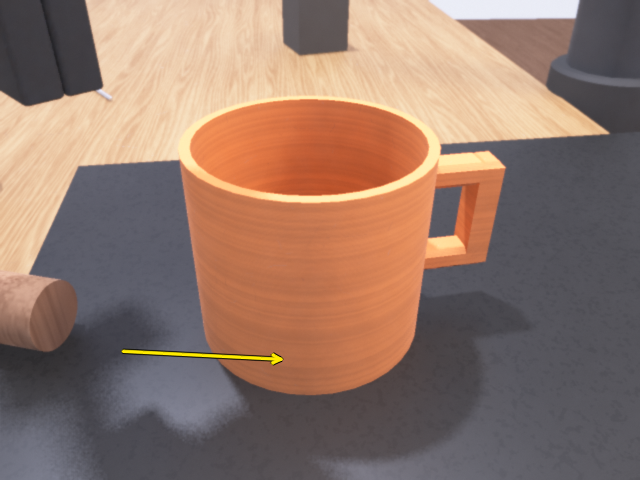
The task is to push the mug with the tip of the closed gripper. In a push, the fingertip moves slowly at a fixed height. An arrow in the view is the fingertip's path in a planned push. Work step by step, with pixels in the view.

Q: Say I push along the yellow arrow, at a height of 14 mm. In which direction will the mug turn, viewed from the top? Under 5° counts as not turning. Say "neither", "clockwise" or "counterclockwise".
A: Center of mass: (324, 248)
Path: (123, 351) to (280, 359)
Looking along the push, its line passes 41 mm right of the center of mass.
Pushing on the right turns it counterclockwise.
Answer: counterclockwise
